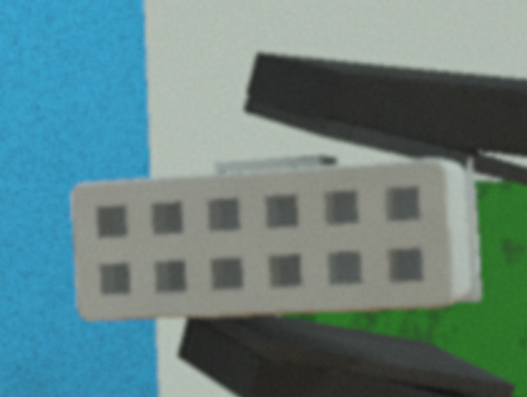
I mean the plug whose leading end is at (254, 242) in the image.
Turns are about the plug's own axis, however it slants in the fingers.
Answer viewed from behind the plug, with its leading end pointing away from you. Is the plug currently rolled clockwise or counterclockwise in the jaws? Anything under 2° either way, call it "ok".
Clockwise
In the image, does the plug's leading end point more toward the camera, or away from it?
Toward
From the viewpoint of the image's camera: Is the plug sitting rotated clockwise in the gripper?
No
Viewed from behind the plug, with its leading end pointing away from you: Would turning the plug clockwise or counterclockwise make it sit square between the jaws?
Counterclockwise
